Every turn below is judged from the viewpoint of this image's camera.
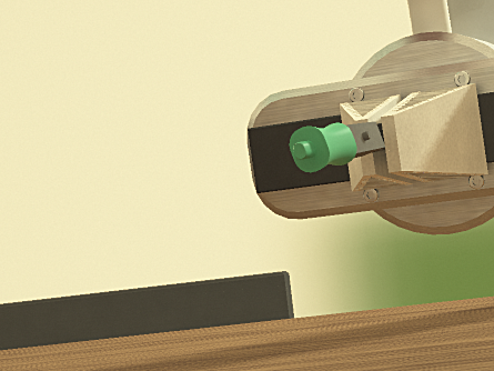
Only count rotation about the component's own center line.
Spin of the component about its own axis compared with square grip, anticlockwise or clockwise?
anticlockwise

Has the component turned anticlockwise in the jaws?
yes
